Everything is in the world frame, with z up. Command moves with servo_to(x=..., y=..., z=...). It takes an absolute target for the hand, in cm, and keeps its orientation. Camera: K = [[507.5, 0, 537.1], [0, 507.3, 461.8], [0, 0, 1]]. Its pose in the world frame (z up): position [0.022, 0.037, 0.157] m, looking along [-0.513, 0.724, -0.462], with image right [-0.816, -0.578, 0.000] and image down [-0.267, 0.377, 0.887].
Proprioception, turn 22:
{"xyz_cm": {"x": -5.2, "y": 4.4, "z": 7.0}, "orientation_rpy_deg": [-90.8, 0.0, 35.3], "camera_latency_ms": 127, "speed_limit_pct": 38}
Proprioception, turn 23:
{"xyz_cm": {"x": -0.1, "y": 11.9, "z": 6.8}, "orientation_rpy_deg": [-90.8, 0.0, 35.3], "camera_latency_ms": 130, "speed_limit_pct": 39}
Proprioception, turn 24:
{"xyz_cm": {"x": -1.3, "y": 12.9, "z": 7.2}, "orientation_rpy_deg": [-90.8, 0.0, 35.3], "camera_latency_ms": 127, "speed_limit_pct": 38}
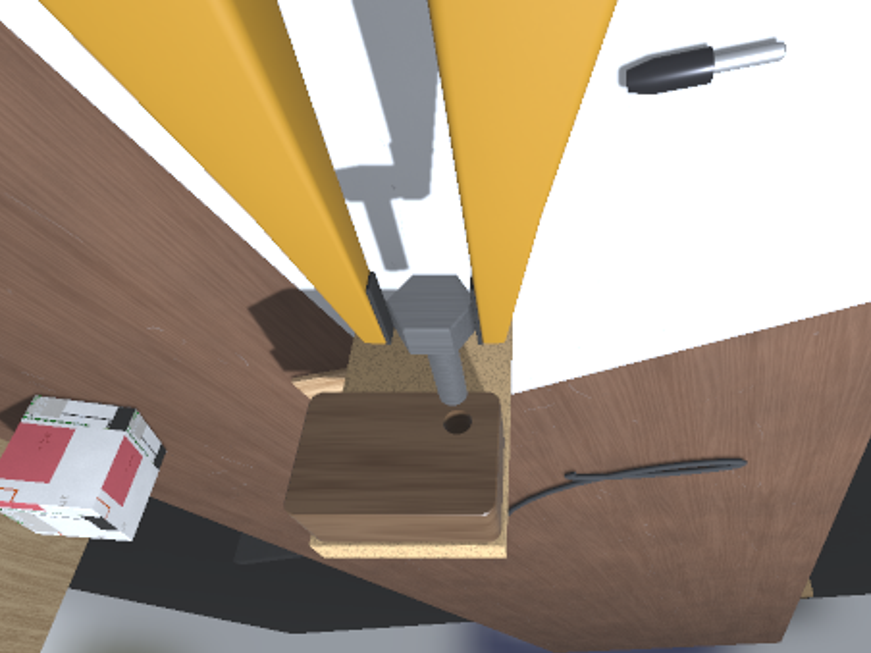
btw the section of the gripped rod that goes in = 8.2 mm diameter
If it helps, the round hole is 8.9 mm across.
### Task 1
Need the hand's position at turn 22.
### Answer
{"x": -5.2, "y": 4.4, "z": 7.0}
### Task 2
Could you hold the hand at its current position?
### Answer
servo_to(x=-1.3, y=12.9, z=7.2)
